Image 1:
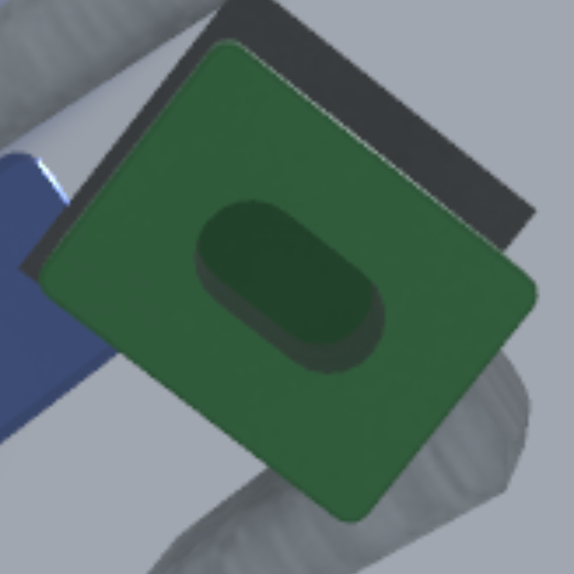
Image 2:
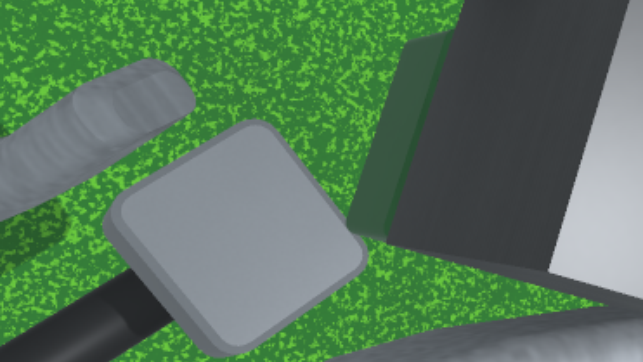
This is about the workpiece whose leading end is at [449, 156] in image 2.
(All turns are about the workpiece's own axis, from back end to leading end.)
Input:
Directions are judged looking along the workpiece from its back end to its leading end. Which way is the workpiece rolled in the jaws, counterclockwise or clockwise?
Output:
clockwise
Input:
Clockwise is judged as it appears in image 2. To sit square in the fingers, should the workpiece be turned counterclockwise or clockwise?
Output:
counterclockwise
